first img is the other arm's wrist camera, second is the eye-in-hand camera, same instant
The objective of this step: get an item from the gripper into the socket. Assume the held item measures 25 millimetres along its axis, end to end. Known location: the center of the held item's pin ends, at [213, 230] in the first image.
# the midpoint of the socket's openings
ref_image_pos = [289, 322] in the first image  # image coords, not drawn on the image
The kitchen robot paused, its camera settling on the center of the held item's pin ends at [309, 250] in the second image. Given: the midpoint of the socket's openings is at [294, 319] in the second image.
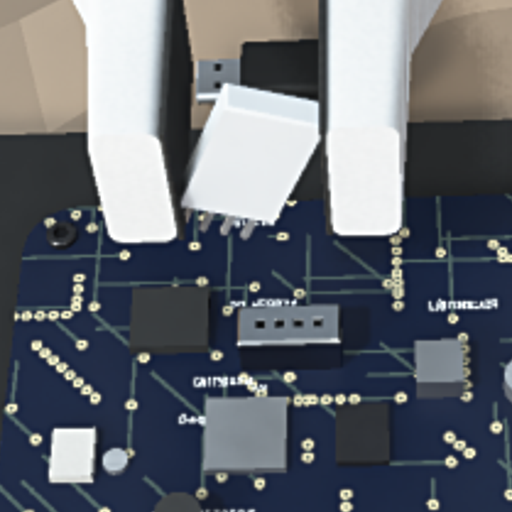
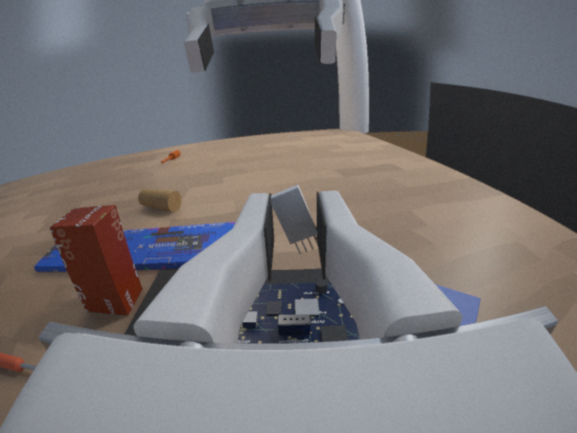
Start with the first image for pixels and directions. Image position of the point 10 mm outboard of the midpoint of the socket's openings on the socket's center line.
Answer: [284, 279]
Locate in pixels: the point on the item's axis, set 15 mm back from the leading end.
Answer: [248, 159]
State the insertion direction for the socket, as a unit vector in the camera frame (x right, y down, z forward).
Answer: [0.04, 0.58, 0.81]
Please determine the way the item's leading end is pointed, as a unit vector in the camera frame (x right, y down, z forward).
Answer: [-0.32, 0.51, 0.80]
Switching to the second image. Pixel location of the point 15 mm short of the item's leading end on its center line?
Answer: [294, 217]
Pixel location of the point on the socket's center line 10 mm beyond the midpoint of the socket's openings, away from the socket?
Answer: [293, 301]
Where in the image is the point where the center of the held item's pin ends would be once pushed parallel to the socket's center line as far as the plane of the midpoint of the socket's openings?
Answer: [309, 307]
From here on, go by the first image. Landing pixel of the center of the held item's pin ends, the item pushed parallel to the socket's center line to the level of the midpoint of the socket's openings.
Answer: [235, 367]
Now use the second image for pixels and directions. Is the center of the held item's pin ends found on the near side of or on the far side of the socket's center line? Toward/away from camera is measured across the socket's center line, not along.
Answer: Far side
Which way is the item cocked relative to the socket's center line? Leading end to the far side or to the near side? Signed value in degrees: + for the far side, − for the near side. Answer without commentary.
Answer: -3
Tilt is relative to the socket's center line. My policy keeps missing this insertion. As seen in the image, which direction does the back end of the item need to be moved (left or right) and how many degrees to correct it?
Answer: Right, 21 degrees
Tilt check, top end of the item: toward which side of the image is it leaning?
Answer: Left
